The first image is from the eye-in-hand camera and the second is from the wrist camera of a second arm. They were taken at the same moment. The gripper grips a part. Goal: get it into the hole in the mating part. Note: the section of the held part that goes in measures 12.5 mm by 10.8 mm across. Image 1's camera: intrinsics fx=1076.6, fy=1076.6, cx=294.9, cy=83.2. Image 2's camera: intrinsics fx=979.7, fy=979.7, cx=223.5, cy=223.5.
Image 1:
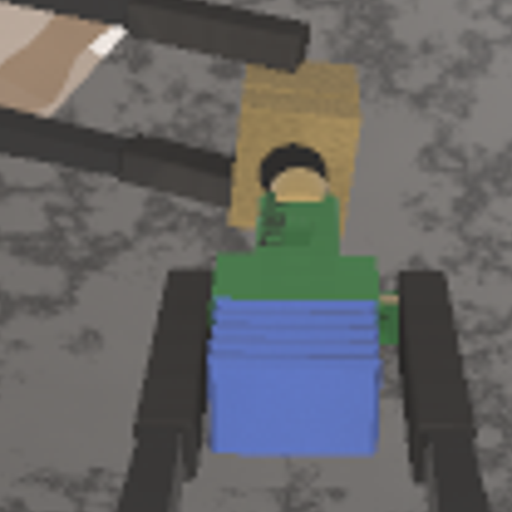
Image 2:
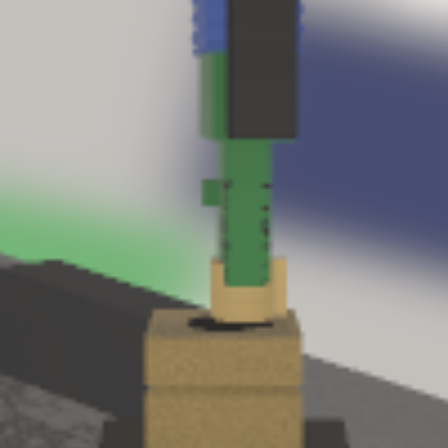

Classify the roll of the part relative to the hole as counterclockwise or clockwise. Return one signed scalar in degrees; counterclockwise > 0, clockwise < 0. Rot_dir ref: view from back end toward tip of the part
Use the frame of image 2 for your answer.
6.3

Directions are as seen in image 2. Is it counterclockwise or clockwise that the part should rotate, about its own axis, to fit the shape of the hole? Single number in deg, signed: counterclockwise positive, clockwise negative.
-6.3

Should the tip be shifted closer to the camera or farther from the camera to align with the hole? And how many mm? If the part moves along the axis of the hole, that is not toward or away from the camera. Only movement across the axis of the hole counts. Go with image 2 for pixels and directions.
closer, 1 mm

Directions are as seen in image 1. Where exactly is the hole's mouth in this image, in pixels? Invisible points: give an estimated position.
[293, 174]

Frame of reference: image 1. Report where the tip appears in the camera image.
[299, 193]

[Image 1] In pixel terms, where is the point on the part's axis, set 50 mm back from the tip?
[294, 378]

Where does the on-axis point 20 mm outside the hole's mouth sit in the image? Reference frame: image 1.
[291, 235]

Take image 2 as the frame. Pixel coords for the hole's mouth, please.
[223, 322]

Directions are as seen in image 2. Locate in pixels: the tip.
[243, 315]

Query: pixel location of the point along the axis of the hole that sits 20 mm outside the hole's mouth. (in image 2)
[223, 201]

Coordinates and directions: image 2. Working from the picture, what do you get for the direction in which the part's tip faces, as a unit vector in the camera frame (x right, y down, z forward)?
[0.00, 0.99, 0.13]

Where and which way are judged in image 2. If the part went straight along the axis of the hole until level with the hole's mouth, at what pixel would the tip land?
[243, 320]

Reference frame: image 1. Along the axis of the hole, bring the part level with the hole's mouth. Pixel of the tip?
[299, 190]

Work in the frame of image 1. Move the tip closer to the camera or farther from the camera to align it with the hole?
closer
